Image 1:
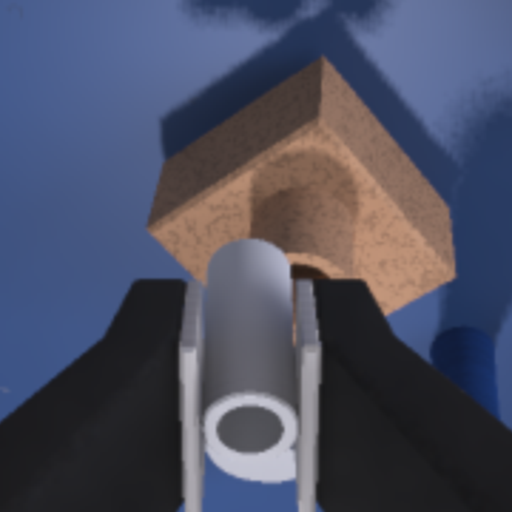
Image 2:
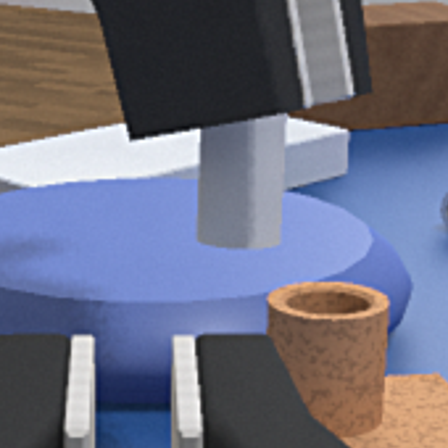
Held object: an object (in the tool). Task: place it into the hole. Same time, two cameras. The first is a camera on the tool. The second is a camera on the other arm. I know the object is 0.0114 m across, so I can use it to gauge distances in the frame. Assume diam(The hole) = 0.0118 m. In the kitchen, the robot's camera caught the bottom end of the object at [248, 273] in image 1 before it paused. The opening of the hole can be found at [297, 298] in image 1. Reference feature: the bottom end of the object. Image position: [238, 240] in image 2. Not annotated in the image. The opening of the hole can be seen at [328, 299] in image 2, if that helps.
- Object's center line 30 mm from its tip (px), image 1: [250, 425]
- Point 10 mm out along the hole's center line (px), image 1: [294, 342]
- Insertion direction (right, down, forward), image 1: [0.07, -0.65, 0.76]
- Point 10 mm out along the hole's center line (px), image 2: [331, 229]
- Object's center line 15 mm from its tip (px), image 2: [243, 129]
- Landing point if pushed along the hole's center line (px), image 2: [236, 300]
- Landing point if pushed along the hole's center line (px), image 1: [253, 236]
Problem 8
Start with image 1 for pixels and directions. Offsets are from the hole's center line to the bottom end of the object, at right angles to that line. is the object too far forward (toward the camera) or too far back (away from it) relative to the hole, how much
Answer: too far forward, 10.3 mm
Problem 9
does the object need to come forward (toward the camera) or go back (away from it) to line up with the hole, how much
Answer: back, 10.3 mm
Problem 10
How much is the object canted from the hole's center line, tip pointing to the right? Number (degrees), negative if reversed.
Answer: -5
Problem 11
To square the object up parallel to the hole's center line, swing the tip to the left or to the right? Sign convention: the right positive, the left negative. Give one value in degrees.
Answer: 5
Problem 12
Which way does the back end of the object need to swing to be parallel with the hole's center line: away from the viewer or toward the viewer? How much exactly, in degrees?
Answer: Away, 1 degree
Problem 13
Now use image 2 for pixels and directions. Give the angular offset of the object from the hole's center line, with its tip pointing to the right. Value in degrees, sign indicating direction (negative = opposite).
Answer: -1
